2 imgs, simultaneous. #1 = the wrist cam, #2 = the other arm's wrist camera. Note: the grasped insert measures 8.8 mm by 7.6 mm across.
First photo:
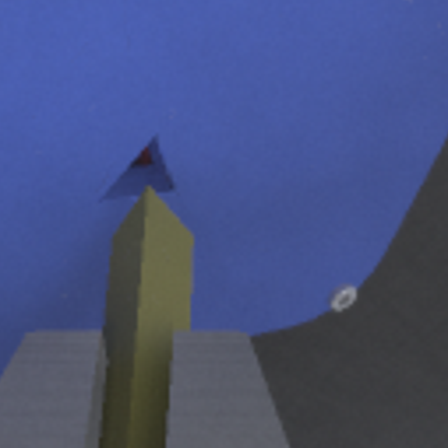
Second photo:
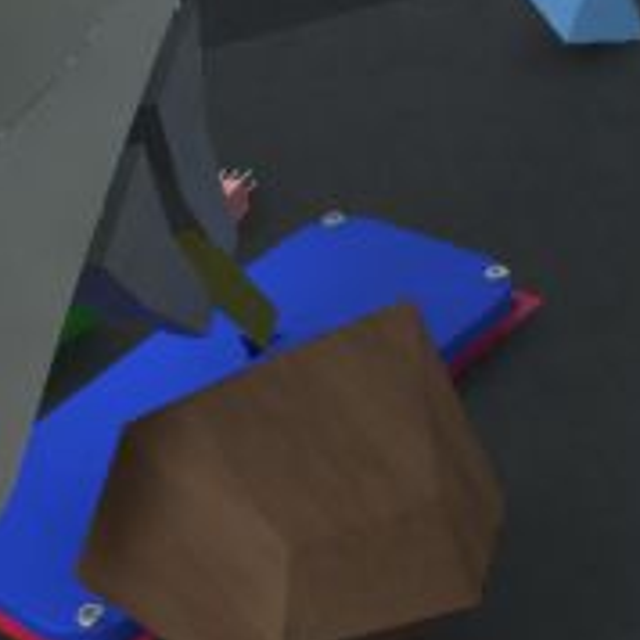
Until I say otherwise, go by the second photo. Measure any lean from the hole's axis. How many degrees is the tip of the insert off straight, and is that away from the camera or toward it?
25°, away from the camera
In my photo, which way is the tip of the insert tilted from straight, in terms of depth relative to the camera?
Away from the camera
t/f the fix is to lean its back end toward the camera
false
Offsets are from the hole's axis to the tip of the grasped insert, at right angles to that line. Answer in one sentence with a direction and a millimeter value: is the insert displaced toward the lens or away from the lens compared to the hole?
It is displaced 2.2 mm toward the lens.
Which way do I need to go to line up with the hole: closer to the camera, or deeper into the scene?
Deeper into the scene.
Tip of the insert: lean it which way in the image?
Left
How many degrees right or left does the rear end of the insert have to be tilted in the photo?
18° right.
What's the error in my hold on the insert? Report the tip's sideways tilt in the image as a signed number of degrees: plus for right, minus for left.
18°
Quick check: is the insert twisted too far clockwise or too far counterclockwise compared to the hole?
counterclockwise
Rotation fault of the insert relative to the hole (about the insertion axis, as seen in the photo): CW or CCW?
CCW
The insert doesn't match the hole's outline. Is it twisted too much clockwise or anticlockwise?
anticlockwise
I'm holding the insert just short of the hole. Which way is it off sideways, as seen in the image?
Right.
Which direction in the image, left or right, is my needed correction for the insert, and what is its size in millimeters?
Left, 1.1 mm
